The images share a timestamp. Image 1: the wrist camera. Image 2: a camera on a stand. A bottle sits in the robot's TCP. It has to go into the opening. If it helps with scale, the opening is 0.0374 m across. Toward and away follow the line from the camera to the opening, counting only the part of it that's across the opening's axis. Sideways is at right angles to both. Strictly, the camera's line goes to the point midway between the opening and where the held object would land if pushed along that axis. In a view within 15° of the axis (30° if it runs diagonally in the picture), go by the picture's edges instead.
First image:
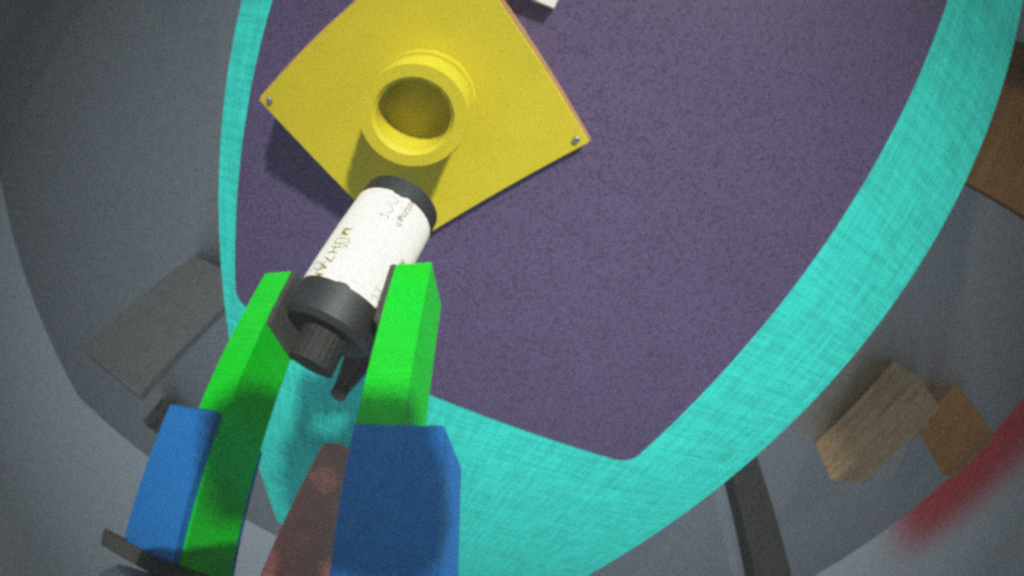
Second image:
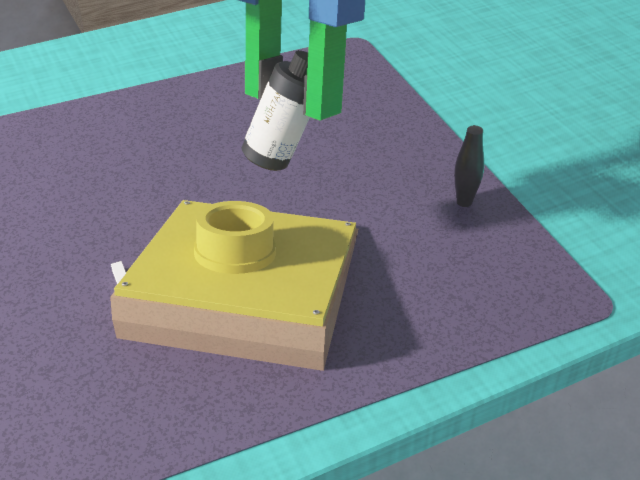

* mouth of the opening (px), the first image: (412, 117)
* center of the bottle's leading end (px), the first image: (402, 203)
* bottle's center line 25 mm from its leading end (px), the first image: (376, 245)
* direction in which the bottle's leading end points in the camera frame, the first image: [0.26, -0.80, 0.55]
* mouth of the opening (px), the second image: (235, 217)
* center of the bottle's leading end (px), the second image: (264, 158)
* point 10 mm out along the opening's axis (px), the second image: (235, 204)
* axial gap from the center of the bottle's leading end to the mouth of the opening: 38.1 mm
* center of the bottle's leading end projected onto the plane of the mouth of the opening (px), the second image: (263, 207)
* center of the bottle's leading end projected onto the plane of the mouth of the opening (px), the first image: (417, 165)
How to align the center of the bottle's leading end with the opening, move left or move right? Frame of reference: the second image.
left
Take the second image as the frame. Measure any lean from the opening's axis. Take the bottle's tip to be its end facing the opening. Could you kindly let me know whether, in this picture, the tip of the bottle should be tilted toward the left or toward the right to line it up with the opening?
The tip should be tilted toward the right.
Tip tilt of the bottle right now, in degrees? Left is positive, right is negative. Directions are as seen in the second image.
+20°
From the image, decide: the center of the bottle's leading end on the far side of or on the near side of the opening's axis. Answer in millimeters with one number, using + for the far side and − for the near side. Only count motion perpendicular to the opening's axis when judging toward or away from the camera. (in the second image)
17.7
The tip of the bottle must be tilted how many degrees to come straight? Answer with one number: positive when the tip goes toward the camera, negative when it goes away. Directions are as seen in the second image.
+5°
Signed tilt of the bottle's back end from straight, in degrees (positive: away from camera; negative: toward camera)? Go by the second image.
-5°
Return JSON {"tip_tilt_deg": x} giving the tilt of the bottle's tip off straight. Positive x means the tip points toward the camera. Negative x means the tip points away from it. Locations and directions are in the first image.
{"tip_tilt_deg": 19}
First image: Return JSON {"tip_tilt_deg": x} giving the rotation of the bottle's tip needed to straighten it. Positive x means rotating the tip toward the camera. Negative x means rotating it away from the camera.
{"tip_tilt_deg": -19}
